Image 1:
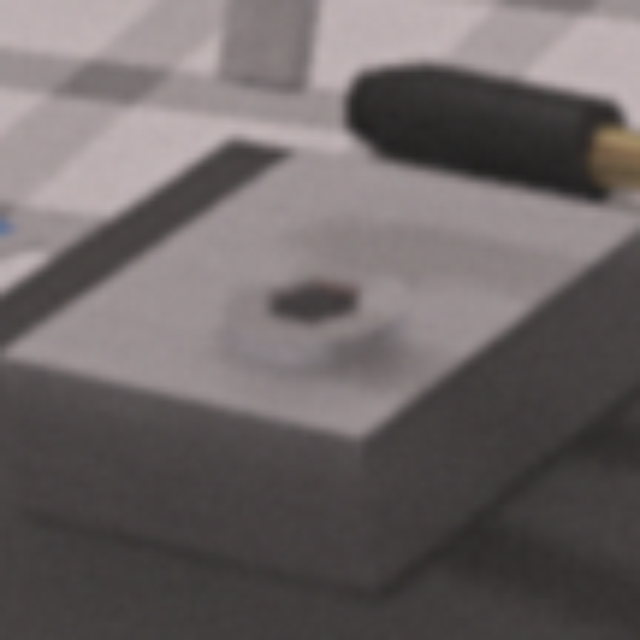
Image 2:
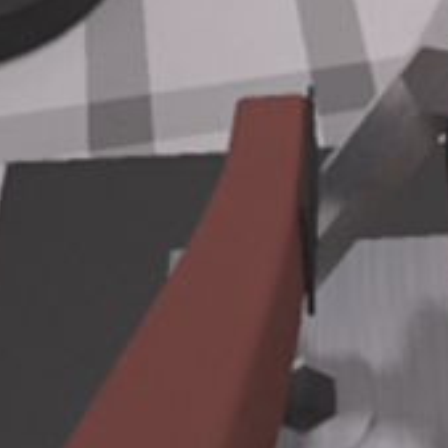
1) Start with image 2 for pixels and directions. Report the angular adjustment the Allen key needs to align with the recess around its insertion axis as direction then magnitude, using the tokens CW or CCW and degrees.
CCW 23.1
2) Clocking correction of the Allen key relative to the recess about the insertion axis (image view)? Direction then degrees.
CCW 23.1 deg
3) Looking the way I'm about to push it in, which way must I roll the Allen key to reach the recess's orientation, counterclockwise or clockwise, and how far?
Counterclockwise, 23.1°.
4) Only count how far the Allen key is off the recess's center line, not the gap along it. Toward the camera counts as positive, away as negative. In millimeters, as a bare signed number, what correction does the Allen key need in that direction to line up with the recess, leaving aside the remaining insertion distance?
3.5
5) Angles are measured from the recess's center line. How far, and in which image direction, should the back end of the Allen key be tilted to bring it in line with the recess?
30.6° to the left
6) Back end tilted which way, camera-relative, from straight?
Away from the camera.
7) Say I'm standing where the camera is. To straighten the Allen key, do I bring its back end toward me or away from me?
Toward
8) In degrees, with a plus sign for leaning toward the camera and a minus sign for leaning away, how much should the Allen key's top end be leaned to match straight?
+2.8°
